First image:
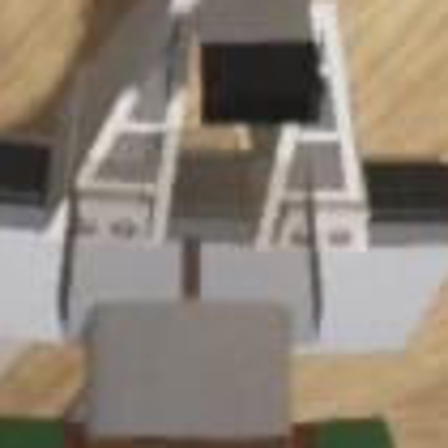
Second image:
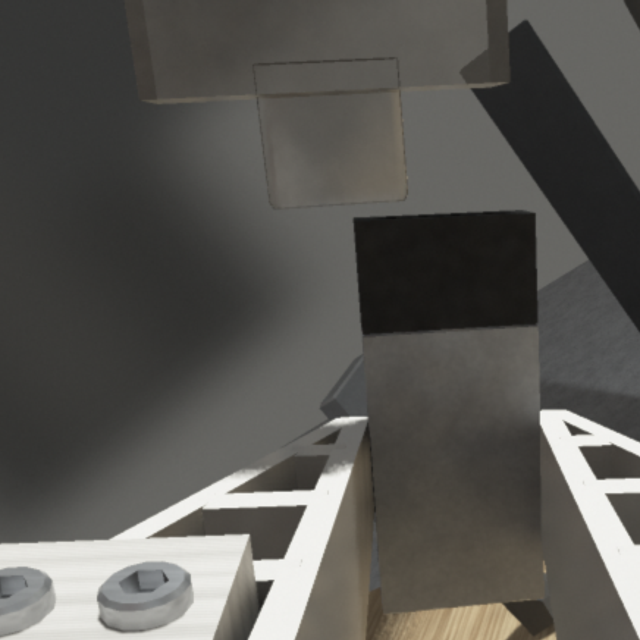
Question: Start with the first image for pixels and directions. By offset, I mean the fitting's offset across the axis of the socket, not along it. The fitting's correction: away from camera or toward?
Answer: Toward the camera.

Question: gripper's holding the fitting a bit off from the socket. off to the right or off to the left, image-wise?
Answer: to the left

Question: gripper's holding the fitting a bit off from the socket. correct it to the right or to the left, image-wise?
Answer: to the right

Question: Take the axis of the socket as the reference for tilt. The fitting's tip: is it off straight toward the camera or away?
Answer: Toward, by 2°.
